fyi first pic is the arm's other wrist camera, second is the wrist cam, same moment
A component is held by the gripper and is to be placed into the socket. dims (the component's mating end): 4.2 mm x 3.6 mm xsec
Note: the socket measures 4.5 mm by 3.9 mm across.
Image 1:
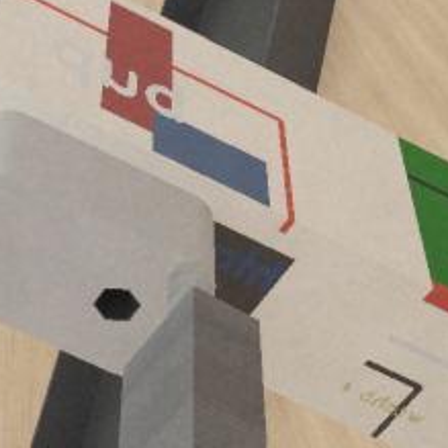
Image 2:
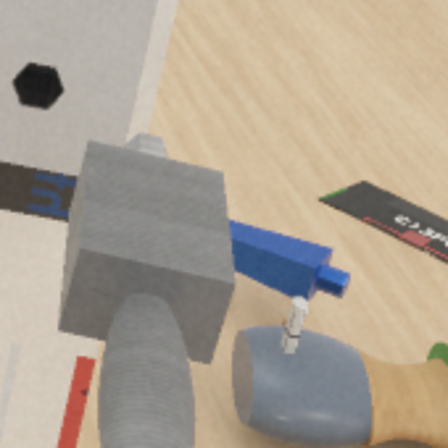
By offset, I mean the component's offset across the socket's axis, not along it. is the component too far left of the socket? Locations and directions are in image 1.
no
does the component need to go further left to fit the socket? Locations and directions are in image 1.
yes
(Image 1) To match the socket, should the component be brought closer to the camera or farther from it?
Farther
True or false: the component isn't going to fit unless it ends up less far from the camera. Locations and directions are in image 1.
False
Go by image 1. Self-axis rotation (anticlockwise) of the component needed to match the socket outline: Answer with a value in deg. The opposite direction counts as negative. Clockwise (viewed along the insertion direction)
2.6
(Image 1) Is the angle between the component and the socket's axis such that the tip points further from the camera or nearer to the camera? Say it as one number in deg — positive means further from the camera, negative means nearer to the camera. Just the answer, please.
1.1
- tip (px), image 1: (190, 276)
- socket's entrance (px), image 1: (116, 304)
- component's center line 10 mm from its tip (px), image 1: (190, 353)
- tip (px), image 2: (145, 152)
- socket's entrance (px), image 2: (38, 86)
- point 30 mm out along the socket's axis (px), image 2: (8, 231)
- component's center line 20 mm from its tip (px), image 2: (146, 249)
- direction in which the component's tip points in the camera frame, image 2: [-0.02, -0.39, 0.92]
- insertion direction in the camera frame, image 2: [0.00, -0.40, 0.92]
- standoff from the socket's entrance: 4.2 mm
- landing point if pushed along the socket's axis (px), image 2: (146, 133)
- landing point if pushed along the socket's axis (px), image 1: (190, 246)
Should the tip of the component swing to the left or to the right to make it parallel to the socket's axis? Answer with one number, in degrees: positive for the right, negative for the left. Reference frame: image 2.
0.8
